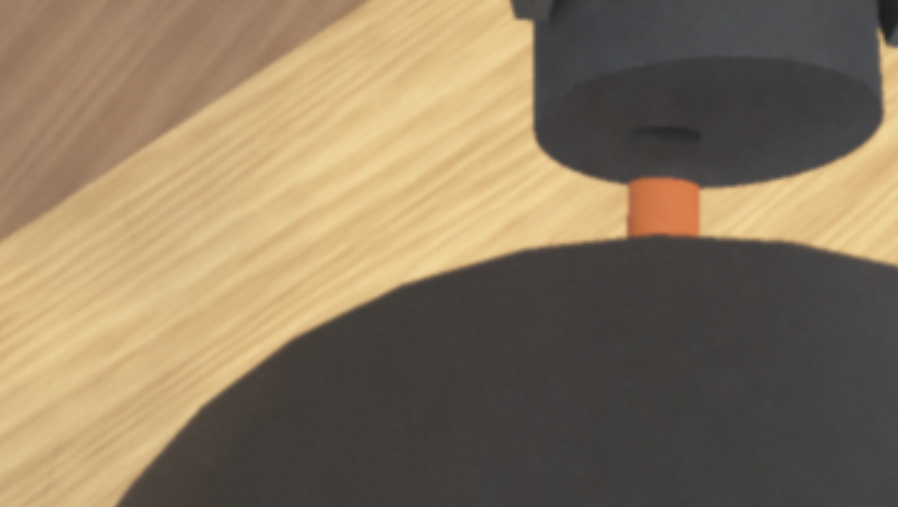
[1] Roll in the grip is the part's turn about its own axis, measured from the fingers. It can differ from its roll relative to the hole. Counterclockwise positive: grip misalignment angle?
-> -14°
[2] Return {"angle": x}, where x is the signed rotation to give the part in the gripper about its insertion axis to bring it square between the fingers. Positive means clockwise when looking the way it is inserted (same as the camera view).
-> {"angle": -14}
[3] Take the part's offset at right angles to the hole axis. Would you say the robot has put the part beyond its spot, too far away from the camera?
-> Yes
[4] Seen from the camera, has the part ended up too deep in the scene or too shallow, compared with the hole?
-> Too deep
